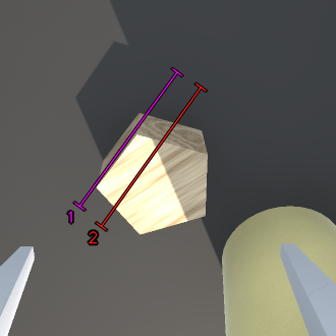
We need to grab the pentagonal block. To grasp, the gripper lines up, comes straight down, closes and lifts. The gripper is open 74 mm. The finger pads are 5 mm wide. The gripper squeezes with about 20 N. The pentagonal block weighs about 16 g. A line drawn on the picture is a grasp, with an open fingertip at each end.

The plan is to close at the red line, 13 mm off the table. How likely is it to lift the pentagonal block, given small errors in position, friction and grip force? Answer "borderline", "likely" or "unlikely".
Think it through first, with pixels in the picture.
Open fingertips: (101, 226) and (200, 87)
Way in: clear.
The fingers overlap it by 8 mm from their tips.
Width at the pads: 36 mm
Once gripped, the pads press on it about 20° from head-on.
Weight: about 16 g
Center of mass: (157, 172), 7 mm horizontally from the middle of where it's gripped
The pads can hold that.
Answer: likely
